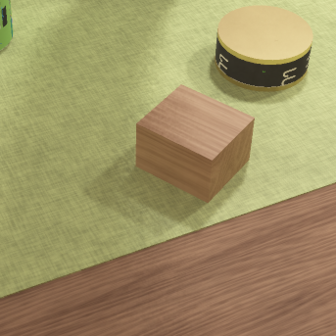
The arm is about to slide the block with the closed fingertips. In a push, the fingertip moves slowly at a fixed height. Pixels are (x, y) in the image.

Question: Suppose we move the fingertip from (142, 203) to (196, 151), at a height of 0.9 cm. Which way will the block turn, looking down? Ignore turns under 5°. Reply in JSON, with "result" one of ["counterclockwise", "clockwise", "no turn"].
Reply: {"result": "no turn"}
